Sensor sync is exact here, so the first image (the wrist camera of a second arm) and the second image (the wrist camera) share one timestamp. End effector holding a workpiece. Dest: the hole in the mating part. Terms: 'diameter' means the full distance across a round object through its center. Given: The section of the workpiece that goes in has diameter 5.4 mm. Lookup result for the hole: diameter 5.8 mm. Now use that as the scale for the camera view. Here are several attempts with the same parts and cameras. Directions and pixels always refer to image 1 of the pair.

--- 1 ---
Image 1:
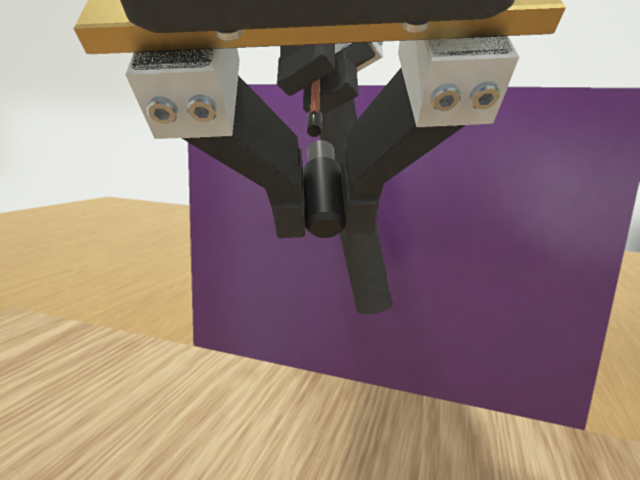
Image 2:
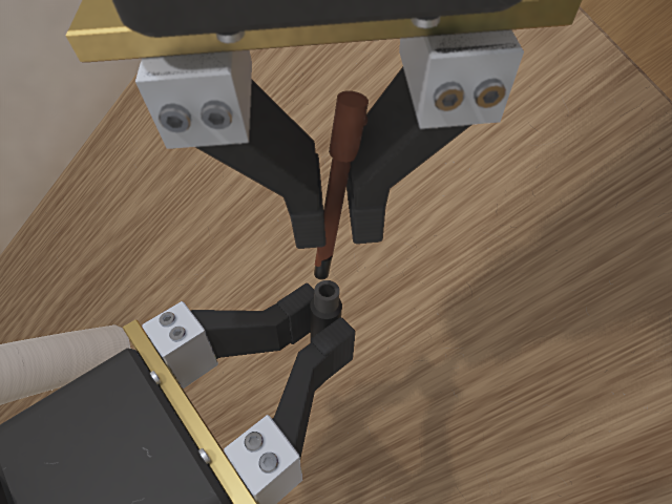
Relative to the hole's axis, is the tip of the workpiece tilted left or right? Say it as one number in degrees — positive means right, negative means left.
-3.2

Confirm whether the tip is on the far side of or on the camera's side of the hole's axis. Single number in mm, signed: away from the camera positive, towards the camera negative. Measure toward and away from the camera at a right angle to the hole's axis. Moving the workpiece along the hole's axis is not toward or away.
-2

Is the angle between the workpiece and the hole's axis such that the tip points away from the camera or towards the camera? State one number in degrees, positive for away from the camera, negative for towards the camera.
-4.4
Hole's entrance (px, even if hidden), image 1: (320, 150)

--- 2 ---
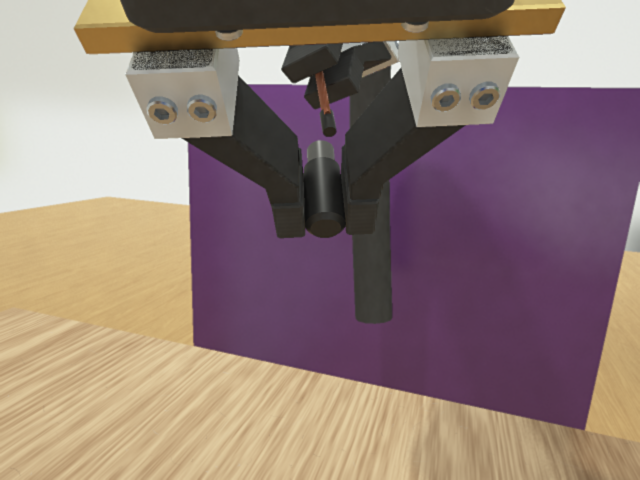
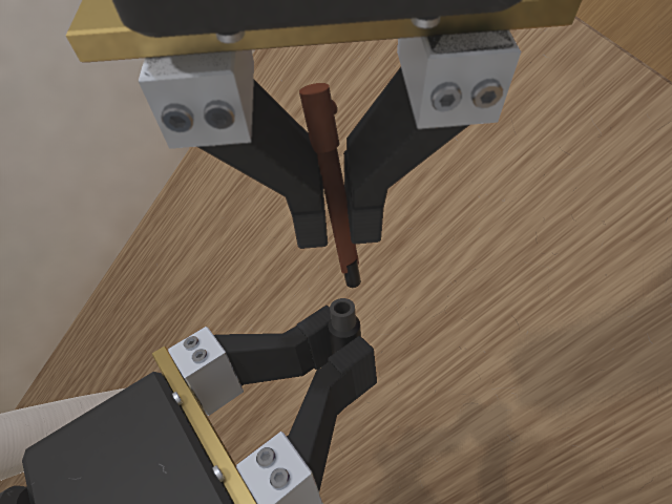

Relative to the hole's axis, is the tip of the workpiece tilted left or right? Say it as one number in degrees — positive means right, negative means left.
3.7

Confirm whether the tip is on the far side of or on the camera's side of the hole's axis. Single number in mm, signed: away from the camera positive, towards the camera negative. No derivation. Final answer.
3

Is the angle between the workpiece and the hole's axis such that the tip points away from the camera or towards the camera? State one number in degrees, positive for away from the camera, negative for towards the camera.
3.4
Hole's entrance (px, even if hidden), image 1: (320, 150)
